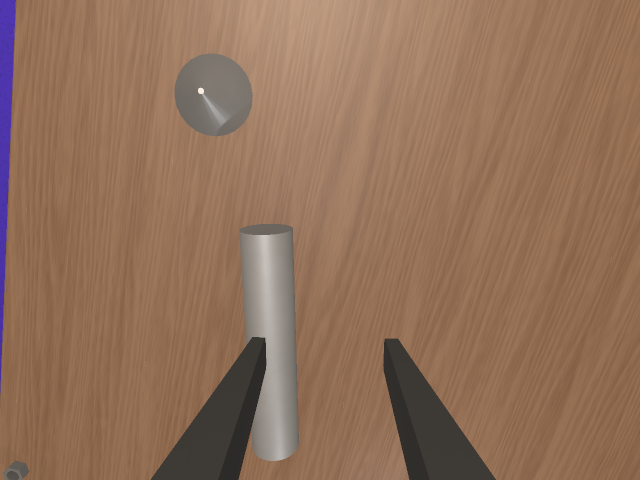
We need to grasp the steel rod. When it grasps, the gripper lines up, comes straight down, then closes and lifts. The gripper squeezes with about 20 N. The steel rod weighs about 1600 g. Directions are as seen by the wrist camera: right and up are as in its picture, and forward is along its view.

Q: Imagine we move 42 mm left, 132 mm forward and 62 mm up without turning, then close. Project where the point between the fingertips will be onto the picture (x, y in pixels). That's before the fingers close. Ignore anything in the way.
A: (262, 213)

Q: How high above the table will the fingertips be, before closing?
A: 24 mm

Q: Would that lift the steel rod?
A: No

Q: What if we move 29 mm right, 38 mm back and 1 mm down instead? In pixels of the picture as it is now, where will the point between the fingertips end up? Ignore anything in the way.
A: (426, 392)

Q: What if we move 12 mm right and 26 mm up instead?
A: (356, 283)

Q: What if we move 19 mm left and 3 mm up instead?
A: (274, 345)

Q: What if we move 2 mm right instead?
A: (330, 352)
